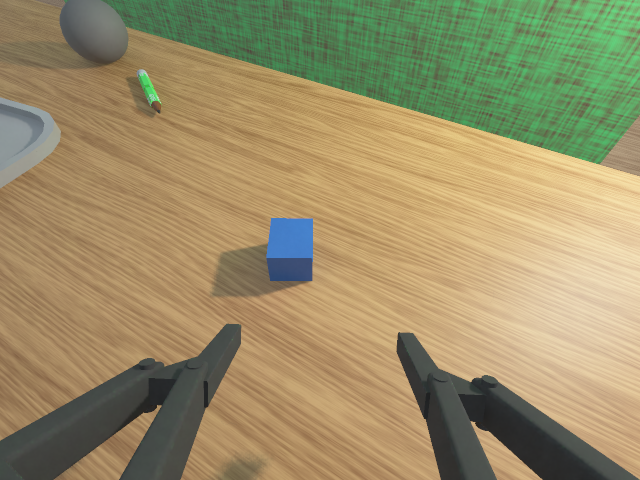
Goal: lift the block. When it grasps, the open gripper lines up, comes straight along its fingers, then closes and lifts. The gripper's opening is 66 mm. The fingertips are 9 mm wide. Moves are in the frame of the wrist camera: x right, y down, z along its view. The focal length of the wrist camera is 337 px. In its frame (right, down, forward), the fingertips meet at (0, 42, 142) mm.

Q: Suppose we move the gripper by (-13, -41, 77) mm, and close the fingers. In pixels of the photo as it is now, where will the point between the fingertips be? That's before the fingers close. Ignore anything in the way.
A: (298, 240)

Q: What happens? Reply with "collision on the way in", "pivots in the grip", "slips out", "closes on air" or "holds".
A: holds

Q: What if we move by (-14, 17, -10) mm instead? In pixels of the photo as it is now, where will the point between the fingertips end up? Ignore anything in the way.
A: (283, 388)

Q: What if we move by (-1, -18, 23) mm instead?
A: (316, 287)

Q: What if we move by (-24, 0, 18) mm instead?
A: (268, 327)

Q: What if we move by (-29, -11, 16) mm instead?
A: (257, 305)

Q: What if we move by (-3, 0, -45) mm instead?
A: (307, 383)

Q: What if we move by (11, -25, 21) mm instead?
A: (342, 275)

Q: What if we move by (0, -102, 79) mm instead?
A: (319, 148)
